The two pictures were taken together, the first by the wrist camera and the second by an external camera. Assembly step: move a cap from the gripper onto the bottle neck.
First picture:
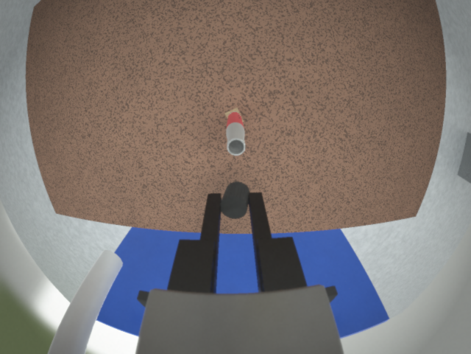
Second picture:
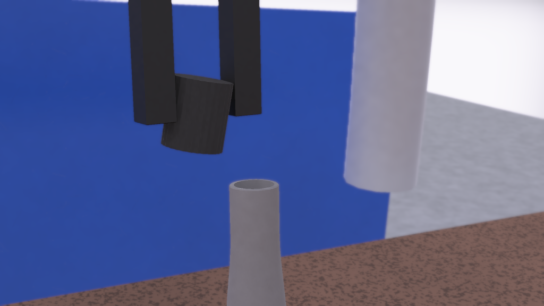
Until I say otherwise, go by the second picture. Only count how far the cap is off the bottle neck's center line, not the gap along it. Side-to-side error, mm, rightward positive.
-19.5 mm
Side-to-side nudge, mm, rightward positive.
19.5 mm
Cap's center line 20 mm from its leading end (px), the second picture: [200, 89]
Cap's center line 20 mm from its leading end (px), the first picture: [234, 205]
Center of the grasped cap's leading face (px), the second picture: [191, 147]
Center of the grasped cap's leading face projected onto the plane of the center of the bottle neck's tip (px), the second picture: [192, 163]
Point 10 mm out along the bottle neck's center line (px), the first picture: [236, 151]
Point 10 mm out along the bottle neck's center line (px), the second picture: [253, 151]
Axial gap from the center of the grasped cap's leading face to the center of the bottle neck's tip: 5.6 mm
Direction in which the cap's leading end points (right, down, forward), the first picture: [0.15, -0.42, 0.90]
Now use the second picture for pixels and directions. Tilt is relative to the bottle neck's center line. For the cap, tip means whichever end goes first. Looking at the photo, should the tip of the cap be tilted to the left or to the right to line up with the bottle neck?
To the right.
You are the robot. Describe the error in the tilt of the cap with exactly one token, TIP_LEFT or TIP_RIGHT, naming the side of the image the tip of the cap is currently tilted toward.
TIP_LEFT
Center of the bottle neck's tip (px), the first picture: [236, 147]
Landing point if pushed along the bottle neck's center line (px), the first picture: [237, 188]
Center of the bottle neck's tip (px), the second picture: [254, 184]
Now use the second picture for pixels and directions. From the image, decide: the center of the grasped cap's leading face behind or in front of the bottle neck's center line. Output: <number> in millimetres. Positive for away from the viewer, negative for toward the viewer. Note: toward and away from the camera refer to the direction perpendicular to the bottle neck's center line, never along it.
34.2
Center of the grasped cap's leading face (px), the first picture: [237, 192]
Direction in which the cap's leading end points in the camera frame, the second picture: [-0.17, 0.97, 0.15]
